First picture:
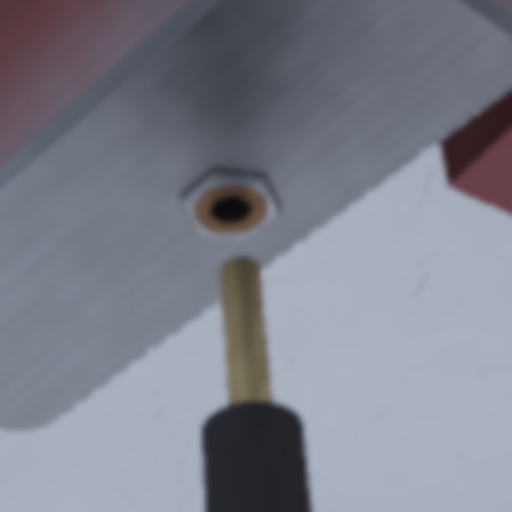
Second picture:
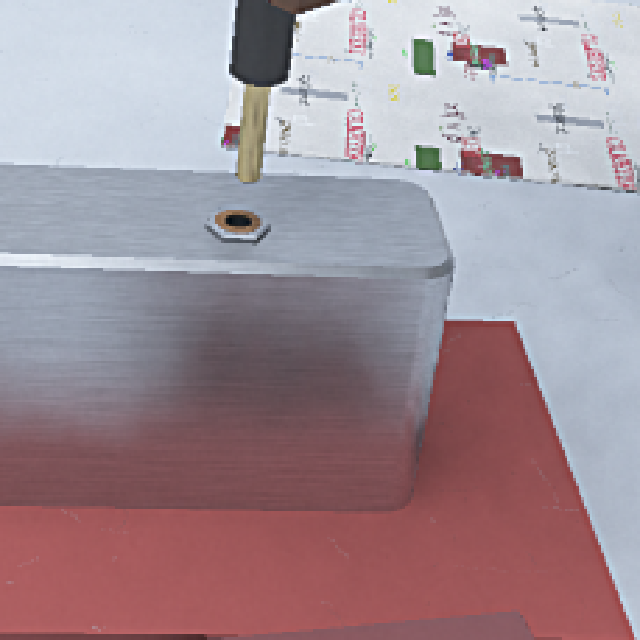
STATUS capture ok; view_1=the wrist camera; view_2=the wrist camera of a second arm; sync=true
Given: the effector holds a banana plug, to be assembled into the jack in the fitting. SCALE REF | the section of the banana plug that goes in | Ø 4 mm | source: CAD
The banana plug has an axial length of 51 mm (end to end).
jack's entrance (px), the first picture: [231, 209]
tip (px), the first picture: [239, 264]
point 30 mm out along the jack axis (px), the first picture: [247, 482]
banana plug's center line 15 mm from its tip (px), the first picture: [250, 400]
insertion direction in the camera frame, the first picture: [-0.04, -0.65, 0.76]
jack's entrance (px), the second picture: [238, 221]
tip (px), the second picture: [247, 179]
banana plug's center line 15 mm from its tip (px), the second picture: [257, 91]
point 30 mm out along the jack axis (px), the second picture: [255, 44]
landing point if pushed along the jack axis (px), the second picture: [243, 220]
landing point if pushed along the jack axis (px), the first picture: [235, 204]

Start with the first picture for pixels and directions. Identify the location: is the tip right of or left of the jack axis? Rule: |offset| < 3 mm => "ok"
ok

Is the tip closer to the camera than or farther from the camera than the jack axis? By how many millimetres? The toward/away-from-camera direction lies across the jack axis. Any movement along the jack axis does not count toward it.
0.8 mm closer
